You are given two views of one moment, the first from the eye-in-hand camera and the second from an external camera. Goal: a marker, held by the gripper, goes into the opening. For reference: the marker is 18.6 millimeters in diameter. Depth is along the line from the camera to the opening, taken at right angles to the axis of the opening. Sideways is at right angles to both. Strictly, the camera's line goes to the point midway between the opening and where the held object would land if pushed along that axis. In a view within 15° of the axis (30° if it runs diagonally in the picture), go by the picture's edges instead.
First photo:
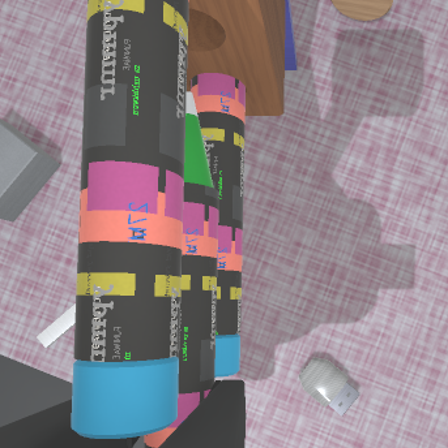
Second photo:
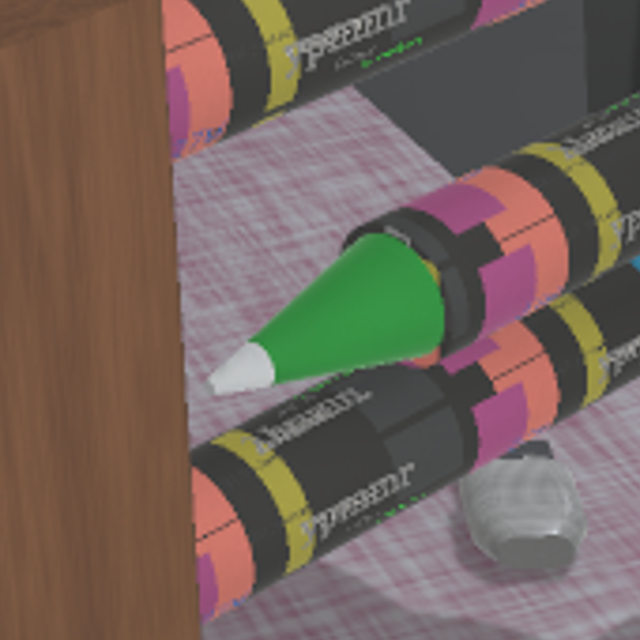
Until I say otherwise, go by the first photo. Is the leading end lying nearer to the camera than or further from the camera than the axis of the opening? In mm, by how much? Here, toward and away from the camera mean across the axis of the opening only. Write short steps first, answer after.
The first photo: leading end at (189,93), opening at (190,31)
The second photo: leading end at (209,388), opening at (98,356)
Let g be the gap along the axis, d the offset away from the first photo's camera, and s the offset to the right in the first photo
s ≈ 0.1 mm
In the first photo it looks 16.0 mm out along the axis: 0.85 g + 0.53 d = 16.0
In the second photo it looks 8.7 mm across the axis (down is positive): 0.94 d - 0.33 s = 8.7
Solving: g = 13.0 mm, d = 9.3 mm
=> further, 9.3 mm
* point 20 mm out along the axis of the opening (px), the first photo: (188,102)
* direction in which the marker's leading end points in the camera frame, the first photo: [0.01, -1.00, 0.05]
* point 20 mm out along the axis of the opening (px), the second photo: (235,290)
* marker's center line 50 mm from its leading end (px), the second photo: (515,234)
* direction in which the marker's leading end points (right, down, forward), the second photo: [-0.83, 0.33, -0.44]
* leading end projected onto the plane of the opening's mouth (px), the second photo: (120,433)
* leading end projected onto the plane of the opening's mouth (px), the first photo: (190,50)
